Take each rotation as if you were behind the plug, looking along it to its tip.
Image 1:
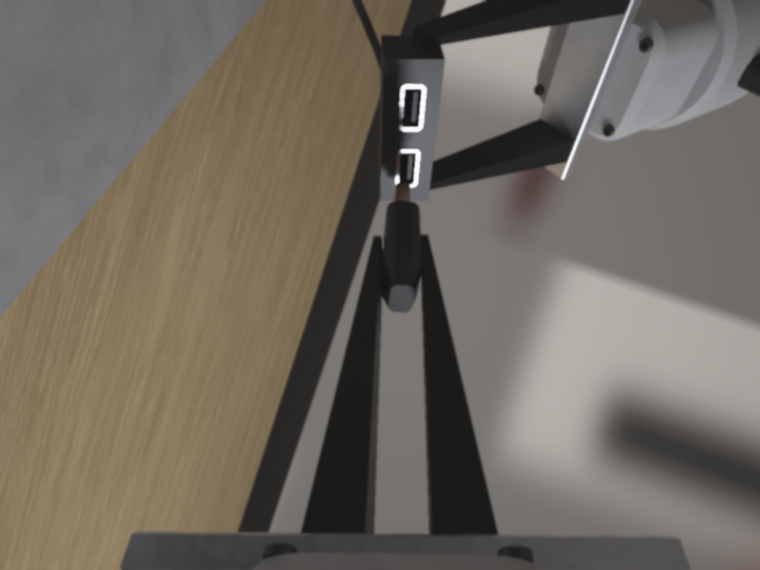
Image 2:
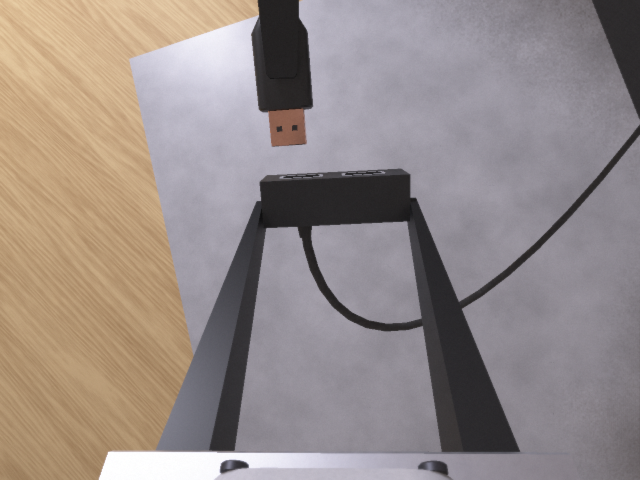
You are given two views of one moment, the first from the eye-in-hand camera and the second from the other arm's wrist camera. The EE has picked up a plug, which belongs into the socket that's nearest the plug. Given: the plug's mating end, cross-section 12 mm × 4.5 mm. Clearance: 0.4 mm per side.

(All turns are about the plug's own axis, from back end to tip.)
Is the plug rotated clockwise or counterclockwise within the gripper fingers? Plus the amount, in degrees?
Clockwise, 7 degrees
